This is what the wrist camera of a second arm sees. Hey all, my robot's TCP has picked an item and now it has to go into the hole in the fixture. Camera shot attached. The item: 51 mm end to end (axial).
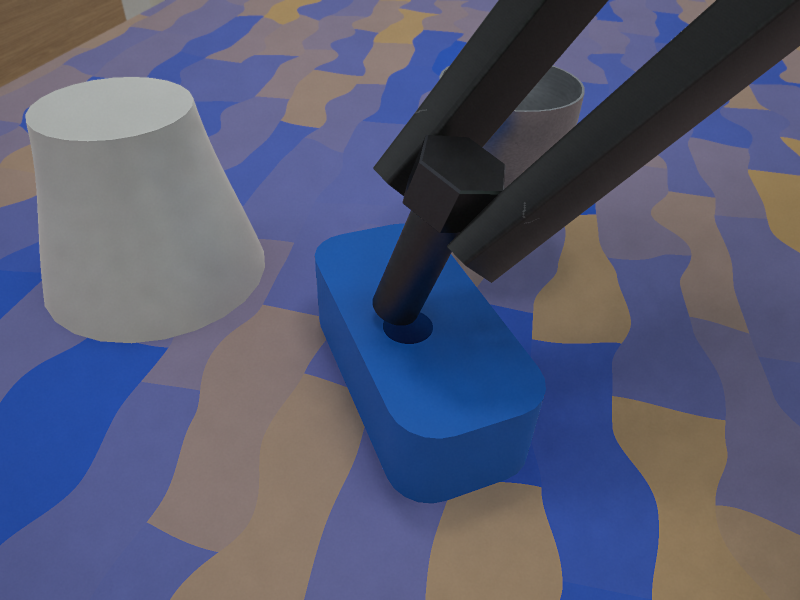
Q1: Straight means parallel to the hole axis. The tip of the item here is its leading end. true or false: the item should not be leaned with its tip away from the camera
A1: true

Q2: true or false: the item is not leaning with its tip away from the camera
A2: false

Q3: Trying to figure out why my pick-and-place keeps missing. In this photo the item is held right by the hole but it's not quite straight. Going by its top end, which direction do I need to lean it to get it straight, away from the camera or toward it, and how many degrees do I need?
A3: Away from the camera, 7°

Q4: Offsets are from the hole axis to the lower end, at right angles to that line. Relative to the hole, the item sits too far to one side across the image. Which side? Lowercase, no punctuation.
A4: left

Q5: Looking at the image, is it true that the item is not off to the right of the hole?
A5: Yes

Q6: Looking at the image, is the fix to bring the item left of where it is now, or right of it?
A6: The fix is to bring it right.

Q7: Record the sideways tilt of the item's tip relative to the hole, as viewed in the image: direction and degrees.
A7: Left, 16°

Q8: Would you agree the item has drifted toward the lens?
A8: No

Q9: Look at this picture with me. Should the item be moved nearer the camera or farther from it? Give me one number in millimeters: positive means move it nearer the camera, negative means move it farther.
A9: +5 mm
